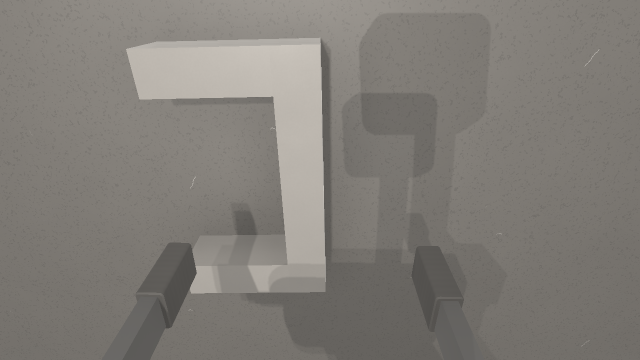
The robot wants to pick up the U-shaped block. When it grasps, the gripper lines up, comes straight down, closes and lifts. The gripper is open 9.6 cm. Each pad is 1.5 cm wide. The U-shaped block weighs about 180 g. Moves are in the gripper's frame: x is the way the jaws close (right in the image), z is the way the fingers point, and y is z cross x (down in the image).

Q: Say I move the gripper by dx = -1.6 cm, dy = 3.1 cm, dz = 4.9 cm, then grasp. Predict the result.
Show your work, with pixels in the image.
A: Open fingertips: [203, 244] and [361, 246]
Their height above the table: 2.8 cm
Way in: clear.
The fingers overlap it by 0.3 cm from their tips.
Width at the pads: 2.3 cm
Once gripped, the pads press on it head-on.
Weight: about 180 g
Center of mass: [269, 178], 4.5 cm horizontally from the middle of where it's gripped
The pads can hold that.
Answer: It's held firmly, and lifts cleanly.

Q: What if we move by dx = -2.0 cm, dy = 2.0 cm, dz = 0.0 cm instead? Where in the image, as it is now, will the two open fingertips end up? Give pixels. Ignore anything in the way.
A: [157, 291] and [363, 294]

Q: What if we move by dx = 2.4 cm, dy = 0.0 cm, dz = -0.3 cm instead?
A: [246, 263] and [469, 266]

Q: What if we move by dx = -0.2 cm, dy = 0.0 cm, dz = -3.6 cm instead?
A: [154, 326] and [430, 330]

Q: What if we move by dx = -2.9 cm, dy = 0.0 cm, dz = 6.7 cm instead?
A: [182, 185] and [339, 187]

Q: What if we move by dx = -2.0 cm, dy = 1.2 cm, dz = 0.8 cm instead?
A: [161, 267] and [364, 270]

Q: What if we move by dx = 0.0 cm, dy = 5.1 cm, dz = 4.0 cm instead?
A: [229, 280] and [387, 282]

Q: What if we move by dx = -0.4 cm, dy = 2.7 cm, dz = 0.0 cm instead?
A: [196, 303] and [398, 306]
